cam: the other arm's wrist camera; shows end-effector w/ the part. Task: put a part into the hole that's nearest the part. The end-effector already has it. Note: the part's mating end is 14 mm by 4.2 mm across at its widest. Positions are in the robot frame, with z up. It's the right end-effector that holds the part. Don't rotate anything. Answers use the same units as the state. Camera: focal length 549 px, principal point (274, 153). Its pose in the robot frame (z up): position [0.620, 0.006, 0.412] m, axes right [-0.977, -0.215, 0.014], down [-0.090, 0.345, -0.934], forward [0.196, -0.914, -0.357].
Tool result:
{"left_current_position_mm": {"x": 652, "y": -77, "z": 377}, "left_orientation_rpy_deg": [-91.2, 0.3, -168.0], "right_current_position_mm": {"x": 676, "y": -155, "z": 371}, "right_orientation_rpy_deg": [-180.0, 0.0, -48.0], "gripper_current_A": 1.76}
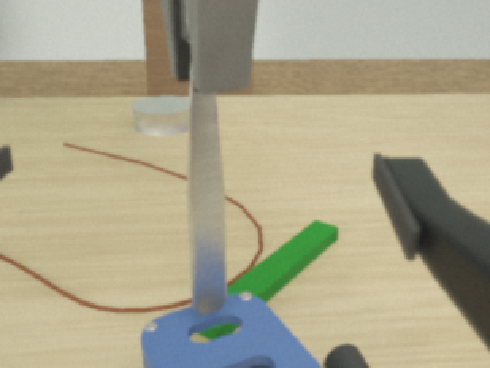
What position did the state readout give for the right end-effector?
{"x": 676, "y": -155, "z": 371}
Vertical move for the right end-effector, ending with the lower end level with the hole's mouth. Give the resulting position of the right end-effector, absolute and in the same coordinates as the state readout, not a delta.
{"x": 676, "y": -155, "z": 370}
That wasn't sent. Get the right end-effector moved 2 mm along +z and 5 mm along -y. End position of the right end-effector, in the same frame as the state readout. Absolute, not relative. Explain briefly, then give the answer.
Now at {"x": 676, "y": -155, "z": 371}
Move by {"x": 0, "y": -5, "z": 2}
x: 676 + 0 = 676
y: -155 - 5 = -160
z: 371 + 2 = 373
So: {"x": 676, "y": -160, "z": 373}
